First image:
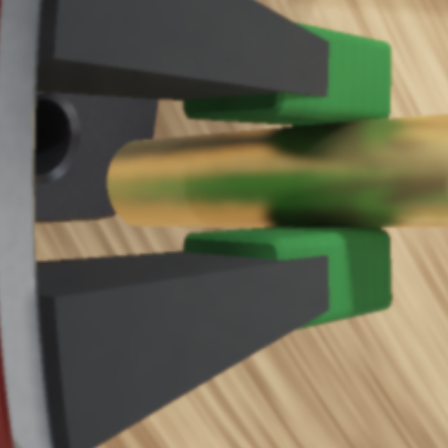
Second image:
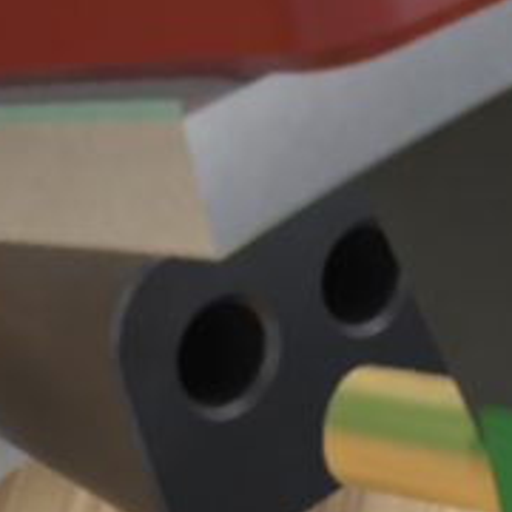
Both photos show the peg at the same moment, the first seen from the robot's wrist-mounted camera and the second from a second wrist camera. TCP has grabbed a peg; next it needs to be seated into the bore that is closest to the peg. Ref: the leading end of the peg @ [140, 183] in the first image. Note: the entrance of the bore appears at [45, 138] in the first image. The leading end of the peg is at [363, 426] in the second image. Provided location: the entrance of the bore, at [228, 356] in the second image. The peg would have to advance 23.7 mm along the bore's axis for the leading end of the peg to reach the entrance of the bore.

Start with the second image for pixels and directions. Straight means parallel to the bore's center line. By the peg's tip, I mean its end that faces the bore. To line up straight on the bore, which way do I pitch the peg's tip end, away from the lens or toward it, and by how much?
Away from the lens, 9.2°

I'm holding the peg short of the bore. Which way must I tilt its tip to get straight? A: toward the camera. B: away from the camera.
B
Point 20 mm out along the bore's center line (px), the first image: [122, 165]
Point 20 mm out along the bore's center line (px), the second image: [349, 403]

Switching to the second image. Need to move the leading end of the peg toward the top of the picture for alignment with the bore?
Yes
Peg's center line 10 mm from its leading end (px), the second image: [456, 443]
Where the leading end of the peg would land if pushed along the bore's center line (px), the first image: [46, 149]
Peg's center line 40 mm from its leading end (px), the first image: [392, 172]

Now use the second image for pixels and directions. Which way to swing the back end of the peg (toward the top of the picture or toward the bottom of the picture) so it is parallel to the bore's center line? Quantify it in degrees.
Down, 9.2 degrees

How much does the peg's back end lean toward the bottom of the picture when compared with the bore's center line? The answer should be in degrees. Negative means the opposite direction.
-9.2
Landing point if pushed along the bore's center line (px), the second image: [217, 368]

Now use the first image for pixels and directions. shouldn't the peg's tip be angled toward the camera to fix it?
yes

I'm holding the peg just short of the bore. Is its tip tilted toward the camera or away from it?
Away from the camera.
